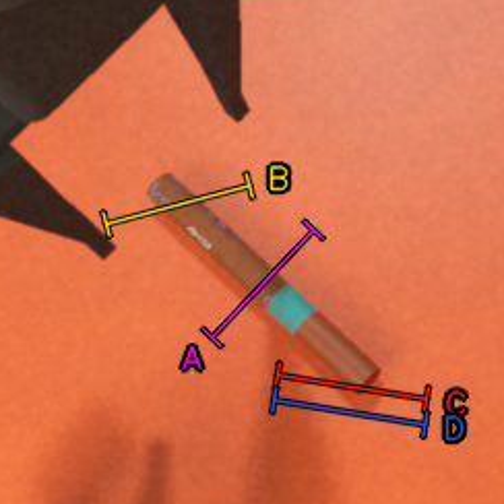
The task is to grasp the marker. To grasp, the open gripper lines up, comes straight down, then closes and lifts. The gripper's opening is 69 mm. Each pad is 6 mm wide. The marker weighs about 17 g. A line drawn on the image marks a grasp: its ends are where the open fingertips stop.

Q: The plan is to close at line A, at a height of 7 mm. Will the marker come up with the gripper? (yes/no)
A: yes
